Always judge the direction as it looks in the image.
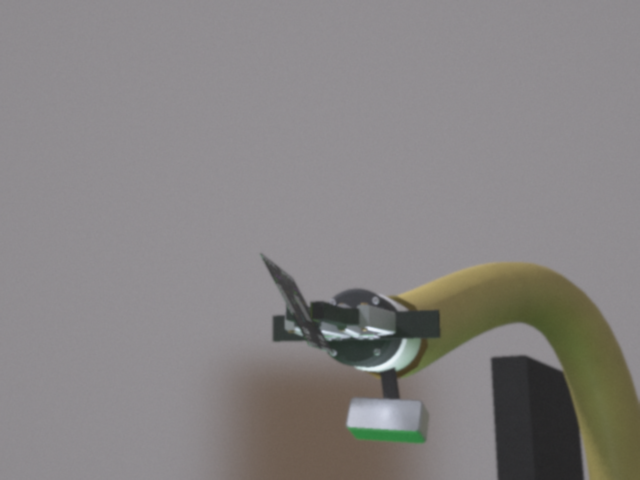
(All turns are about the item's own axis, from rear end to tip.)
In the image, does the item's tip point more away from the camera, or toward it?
Toward
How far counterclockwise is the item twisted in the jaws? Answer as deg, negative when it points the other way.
28
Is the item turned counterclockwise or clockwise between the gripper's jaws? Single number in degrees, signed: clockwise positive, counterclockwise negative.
-28
